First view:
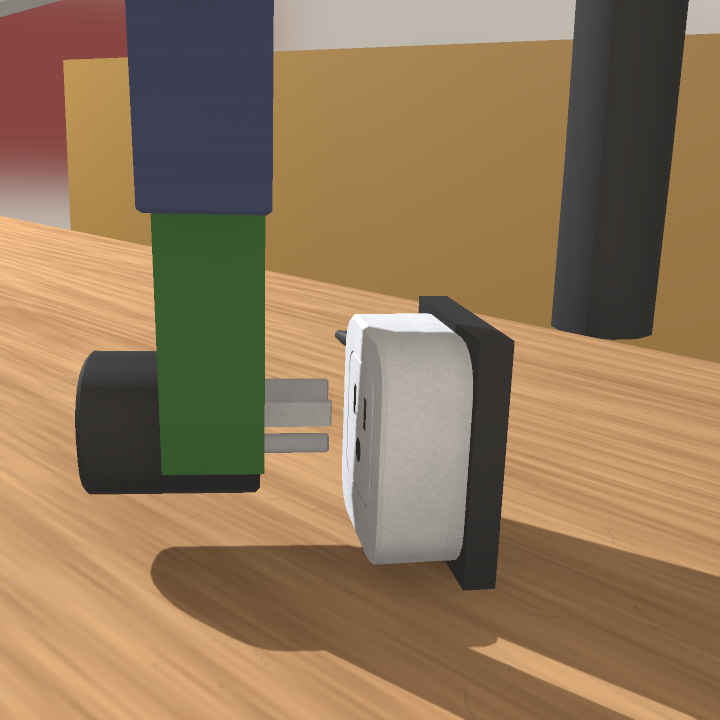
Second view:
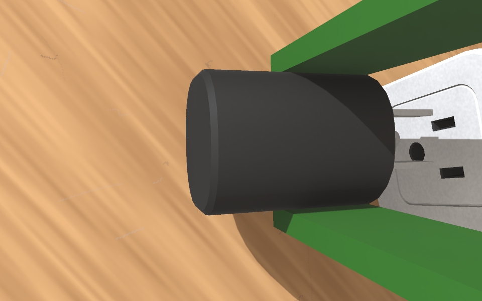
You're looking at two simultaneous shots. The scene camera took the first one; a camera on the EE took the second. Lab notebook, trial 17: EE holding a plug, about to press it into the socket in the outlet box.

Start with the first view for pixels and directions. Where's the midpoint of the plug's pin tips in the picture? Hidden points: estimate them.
(329, 421)
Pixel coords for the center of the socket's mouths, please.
(358, 426)
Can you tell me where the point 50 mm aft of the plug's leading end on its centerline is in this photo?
(119, 422)
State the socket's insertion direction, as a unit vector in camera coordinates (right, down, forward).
[0.98, -0.01, 0.19]
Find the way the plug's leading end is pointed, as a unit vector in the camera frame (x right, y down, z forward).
[0.99, 0.00, 0.11]
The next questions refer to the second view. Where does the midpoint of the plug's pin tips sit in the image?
(410, 138)
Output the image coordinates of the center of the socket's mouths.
(432, 150)
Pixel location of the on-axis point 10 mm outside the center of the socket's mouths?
(401, 154)
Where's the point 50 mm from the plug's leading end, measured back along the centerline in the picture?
(228, 142)
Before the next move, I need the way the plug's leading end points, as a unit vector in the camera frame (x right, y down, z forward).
[0.96, -0.02, 0.29]
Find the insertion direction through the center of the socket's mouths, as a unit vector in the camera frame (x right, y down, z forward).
[0.95, -0.11, 0.30]
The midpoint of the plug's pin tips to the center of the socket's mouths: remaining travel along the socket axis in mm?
6.7 mm
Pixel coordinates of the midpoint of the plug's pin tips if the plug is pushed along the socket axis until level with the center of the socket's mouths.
(430, 136)
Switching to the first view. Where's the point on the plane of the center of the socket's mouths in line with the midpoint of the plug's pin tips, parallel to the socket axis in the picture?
(356, 420)
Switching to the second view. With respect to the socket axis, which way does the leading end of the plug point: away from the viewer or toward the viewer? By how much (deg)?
Toward, 0.5 deg
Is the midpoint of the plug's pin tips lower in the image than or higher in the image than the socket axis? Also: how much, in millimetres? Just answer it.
Higher, 3.8 mm
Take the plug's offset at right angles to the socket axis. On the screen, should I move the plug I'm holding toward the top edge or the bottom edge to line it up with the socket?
bottom
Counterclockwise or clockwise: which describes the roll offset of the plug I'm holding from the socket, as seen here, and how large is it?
Clockwise, 7.2°.
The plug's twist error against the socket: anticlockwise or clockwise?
The twist error is clockwise.
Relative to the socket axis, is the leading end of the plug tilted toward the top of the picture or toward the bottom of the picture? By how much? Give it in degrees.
Down, 5.1 deg
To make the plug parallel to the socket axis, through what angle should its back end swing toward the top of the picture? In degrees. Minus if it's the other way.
-5.1
